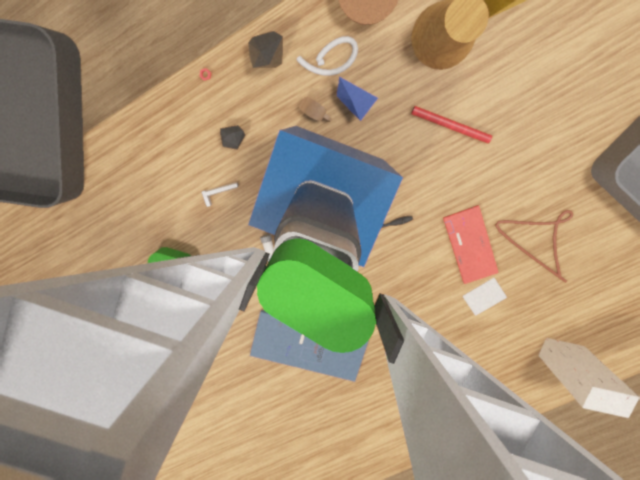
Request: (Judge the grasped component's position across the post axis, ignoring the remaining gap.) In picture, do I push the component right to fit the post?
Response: No
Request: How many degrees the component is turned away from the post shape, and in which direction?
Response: 13° clockwise
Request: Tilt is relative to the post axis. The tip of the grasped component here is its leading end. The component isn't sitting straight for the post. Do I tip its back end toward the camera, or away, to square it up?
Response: Toward
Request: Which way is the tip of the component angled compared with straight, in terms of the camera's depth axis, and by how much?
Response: Toward the camera, 3°
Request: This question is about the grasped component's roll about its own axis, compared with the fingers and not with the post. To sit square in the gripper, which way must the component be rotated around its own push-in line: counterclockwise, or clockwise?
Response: It must be rotated counterclockwise, by 13 degrees.
